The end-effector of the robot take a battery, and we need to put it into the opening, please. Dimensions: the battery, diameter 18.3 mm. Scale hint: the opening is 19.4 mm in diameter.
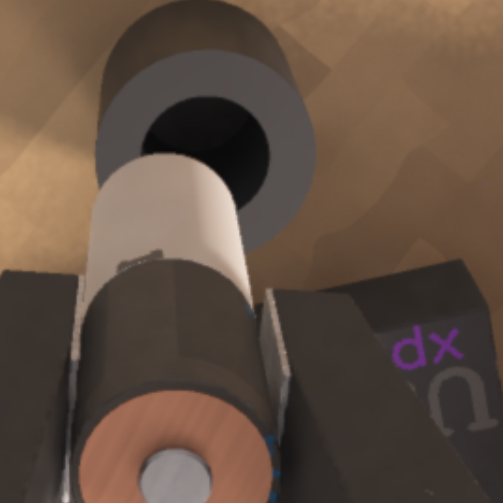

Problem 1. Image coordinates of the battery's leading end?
[163, 222]

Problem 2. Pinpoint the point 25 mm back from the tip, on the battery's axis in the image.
[166, 297]

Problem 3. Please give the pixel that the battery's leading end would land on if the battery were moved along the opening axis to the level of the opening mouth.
[159, 142]

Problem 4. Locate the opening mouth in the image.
[204, 159]

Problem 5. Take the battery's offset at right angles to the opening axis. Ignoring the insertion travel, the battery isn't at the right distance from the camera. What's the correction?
Move it farther from the camera.

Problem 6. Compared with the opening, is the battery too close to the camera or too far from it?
Too close

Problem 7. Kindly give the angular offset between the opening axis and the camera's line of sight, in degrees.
17

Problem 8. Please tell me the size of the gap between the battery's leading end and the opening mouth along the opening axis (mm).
35.5

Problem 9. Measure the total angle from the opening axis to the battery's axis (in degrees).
0
